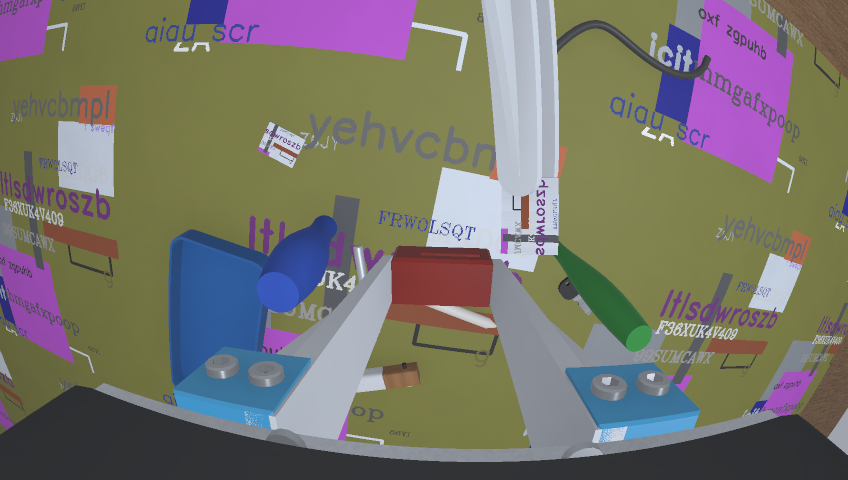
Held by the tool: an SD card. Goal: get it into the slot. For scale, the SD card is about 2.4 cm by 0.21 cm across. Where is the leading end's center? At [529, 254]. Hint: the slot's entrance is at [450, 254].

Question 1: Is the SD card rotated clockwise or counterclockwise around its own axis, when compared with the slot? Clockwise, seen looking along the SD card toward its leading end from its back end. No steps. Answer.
clockwise
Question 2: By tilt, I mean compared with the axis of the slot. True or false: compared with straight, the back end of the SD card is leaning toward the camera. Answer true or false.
false
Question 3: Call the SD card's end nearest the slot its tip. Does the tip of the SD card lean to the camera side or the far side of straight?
It leans to the camera side, by 19.1°.
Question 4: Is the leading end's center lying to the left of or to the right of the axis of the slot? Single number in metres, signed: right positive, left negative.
0.033
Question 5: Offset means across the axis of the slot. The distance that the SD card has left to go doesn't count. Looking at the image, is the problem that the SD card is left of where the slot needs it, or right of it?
It's right of it.
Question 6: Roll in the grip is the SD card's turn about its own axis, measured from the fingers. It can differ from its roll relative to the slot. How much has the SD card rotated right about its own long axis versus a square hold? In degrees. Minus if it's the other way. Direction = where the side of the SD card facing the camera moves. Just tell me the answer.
29.5
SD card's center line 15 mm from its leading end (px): [530, 218]
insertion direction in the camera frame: [-0.01, 0.94, 0.33]
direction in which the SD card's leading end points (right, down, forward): [-0.03, 1.00, 0.00]
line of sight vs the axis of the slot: 69.1°
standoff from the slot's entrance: 0.001 m
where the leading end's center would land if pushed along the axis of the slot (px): [528, 257]
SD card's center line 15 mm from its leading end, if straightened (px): [532, 219]
